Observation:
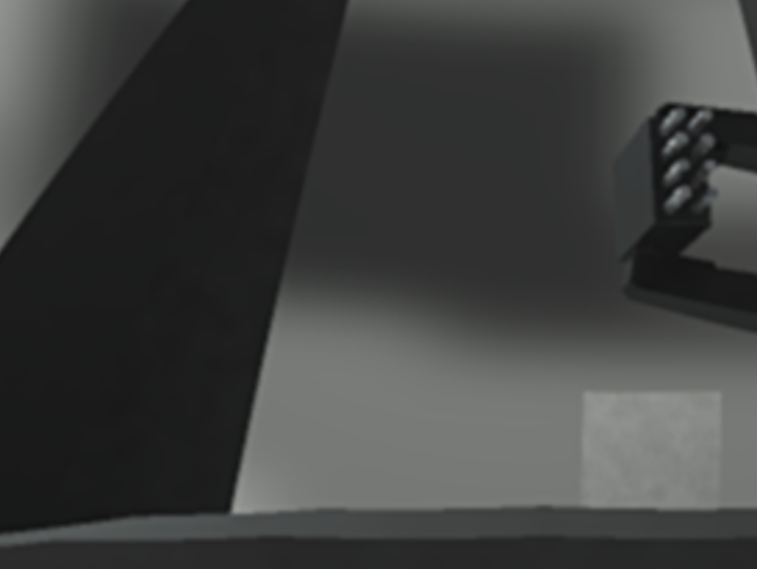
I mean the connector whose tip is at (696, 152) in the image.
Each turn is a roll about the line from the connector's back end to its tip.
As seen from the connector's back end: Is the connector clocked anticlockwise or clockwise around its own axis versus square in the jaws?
clockwise
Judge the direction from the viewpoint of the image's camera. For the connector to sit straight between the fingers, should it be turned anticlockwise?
no
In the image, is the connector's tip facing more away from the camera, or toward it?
toward
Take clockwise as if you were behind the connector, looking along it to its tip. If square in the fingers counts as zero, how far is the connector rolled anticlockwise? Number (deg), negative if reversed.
-11
